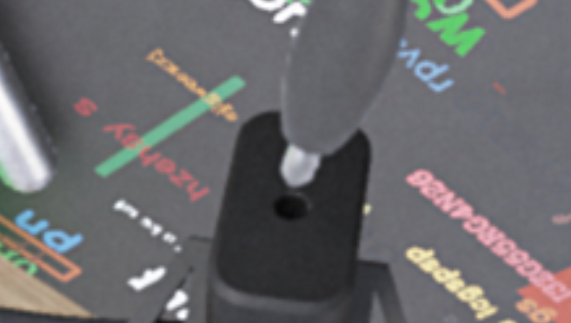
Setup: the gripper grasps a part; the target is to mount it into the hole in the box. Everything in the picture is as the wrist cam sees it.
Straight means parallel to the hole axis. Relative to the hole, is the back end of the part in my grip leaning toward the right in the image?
Yes
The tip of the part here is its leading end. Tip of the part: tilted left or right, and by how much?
Left by 9.9°
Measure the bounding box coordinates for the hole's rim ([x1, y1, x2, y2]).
[273, 192, 308, 219]
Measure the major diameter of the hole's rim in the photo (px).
35
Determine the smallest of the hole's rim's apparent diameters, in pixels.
27
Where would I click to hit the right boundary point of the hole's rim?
(308, 207)
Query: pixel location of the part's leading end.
(293, 181)
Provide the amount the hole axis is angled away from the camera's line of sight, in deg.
38.0
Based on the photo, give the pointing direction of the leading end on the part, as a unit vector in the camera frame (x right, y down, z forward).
[-0.31, 0.63, 0.71]
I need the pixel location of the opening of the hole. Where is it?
(291, 206)
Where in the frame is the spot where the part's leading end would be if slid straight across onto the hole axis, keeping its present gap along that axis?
(293, 182)
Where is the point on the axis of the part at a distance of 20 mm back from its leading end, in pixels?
(329, 88)
